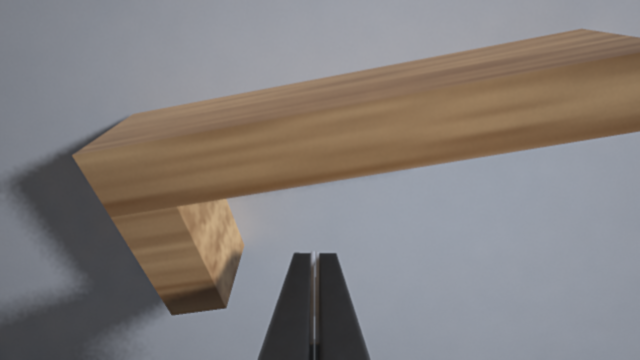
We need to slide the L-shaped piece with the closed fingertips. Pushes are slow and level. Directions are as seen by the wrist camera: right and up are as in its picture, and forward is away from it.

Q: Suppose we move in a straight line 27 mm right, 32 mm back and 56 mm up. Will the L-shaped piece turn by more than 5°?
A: Yes
